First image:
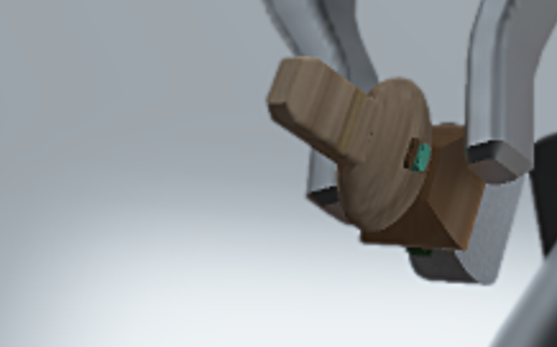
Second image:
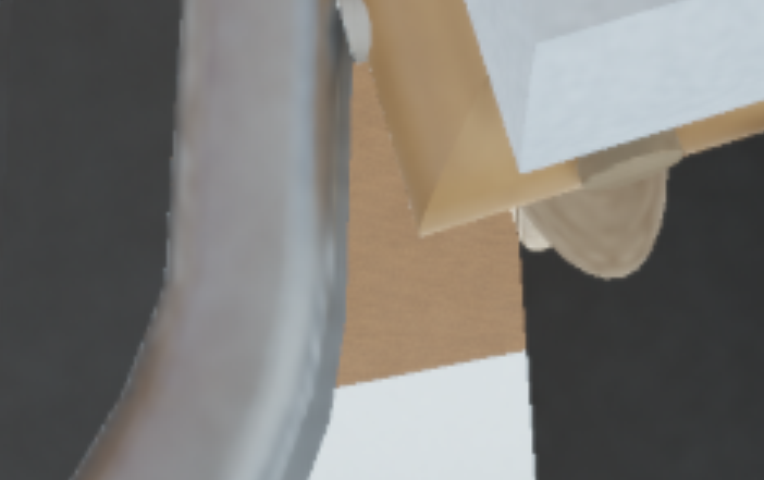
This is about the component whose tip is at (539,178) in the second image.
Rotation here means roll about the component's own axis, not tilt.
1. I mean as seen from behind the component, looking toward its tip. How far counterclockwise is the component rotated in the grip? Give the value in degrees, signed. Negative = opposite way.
17
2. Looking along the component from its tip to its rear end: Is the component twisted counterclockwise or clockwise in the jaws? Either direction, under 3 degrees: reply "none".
Clockwise
